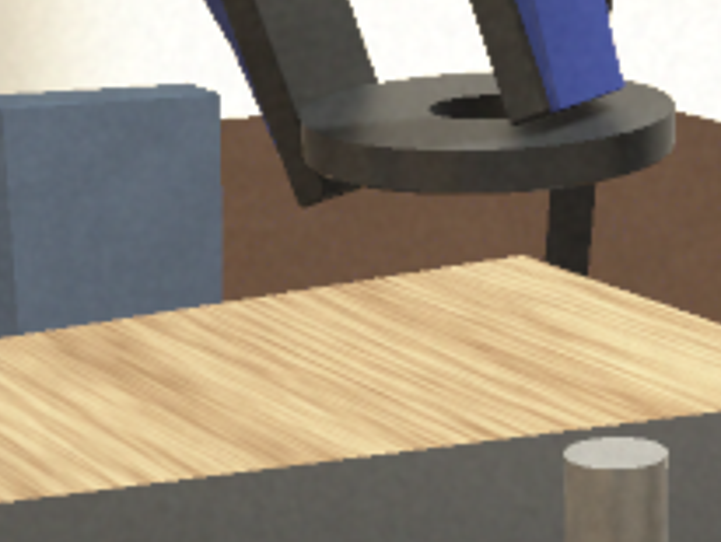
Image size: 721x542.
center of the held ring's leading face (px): (488, 148)
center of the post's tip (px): (615, 452)
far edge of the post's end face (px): (613, 437)
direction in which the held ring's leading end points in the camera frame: [0.03, 0.86, 0.50]
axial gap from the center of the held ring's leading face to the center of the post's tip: 36.6 mm
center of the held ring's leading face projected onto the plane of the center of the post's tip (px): (499, 451)

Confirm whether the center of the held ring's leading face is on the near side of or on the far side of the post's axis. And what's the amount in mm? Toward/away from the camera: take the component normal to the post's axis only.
far side, 1.6 mm

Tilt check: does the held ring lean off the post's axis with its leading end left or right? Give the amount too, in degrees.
0°

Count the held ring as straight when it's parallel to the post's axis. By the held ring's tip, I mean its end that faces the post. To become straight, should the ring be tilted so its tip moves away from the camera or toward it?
It should be tilted so its tip moves toward the camera.

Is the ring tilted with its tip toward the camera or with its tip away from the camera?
It's tilted 5° with its tip away from the camera.
